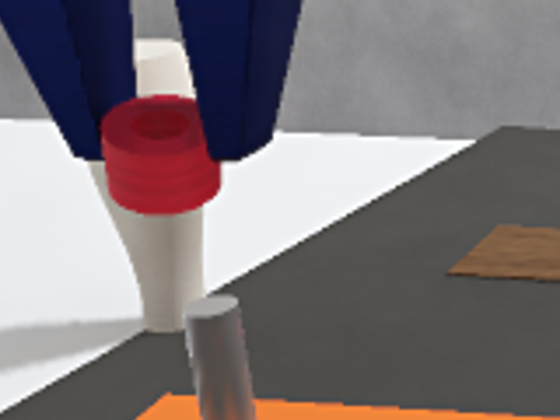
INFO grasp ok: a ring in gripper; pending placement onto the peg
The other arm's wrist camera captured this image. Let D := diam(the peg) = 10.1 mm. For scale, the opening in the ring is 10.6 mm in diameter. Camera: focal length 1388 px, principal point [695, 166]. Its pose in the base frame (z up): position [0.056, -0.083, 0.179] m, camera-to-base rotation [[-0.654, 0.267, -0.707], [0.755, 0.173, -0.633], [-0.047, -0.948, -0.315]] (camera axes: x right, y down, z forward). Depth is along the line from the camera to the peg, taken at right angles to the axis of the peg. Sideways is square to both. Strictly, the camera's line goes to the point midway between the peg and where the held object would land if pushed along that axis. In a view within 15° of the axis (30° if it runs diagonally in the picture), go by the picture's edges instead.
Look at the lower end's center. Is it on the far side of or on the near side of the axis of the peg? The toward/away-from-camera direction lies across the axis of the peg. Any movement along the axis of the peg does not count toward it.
Far side

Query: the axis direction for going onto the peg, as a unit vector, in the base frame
[0.00, 0.00, -1.00]

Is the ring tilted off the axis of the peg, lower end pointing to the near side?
No

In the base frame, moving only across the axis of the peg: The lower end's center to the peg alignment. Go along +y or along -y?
+y

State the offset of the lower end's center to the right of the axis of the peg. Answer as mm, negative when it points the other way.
-4.0

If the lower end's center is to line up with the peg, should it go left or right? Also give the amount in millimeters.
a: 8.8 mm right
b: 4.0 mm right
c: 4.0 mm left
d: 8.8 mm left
b

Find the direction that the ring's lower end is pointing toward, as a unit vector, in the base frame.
[-0.08, -0.32, -0.94]

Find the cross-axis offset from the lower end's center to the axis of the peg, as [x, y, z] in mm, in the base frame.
[8.3, 25.5, 0.0]

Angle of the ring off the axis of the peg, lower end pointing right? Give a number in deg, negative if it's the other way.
-4
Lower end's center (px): [166, 184]
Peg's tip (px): [209, 305]
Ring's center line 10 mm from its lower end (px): [162, 142]
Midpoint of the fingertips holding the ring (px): [174, 154]
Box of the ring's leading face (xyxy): [108, 153, 222, 216]
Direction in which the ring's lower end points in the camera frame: [-0.14, 0.82, 0.56]
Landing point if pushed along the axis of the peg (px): [179, 262]
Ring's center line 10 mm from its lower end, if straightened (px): [157, 136]
